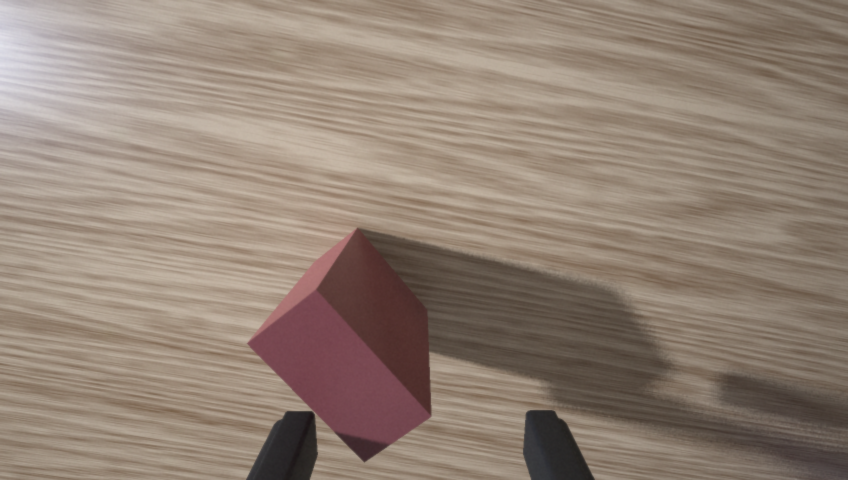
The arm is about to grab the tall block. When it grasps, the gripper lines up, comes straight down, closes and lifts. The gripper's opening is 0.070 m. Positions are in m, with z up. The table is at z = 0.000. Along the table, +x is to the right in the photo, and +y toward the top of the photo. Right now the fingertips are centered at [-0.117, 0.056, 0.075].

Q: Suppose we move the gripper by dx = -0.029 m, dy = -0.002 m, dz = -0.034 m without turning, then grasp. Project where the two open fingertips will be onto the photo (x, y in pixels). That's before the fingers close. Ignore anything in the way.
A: [266, 382] and [434, 381]

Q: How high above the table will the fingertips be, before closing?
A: 0.041 m

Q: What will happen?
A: It slips out as the fingers close.
